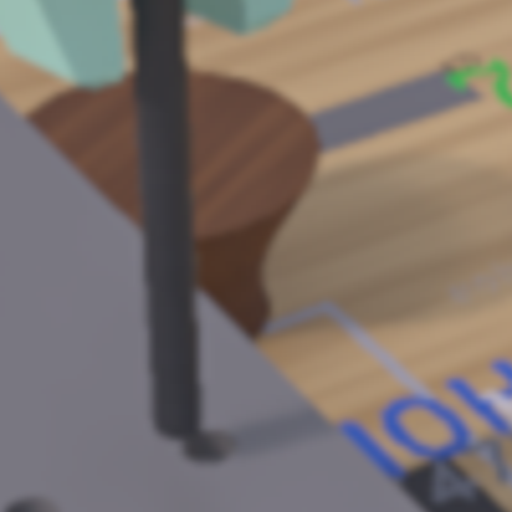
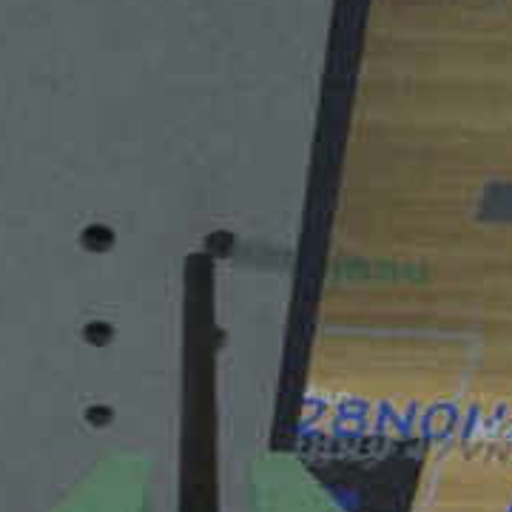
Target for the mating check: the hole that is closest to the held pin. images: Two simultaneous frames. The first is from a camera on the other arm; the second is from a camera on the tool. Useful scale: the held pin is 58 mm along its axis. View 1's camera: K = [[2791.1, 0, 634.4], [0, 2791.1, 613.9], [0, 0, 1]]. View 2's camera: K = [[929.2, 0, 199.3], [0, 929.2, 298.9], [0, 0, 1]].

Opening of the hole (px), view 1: [208, 446]
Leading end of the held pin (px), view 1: [177, 427]
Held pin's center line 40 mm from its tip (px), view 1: [158, 25]
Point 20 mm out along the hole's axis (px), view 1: [191, 252]
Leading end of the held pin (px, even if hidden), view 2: [198, 261]
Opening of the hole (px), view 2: [220, 244]
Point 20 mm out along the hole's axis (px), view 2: [223, 337]
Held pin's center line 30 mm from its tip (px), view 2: [198, 434]
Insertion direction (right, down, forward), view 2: [0.00, -0.60, 0.80]
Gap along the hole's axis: 4 mm
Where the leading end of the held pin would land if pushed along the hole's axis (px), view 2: [199, 246]
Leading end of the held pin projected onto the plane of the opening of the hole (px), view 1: [181, 461]

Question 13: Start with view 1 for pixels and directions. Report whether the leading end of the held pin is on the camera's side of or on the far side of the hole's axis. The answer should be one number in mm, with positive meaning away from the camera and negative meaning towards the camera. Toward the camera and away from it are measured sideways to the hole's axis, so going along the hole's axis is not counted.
-2

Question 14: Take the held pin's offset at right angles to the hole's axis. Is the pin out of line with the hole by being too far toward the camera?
Yes

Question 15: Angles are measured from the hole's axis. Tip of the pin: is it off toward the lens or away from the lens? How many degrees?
Away from the lens, 4.2°

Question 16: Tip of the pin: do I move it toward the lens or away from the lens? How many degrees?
Toward the lens, 4.2°

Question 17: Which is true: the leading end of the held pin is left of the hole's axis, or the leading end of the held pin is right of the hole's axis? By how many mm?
Left, 2 mm

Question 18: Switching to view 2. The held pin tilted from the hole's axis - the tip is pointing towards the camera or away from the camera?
Towards
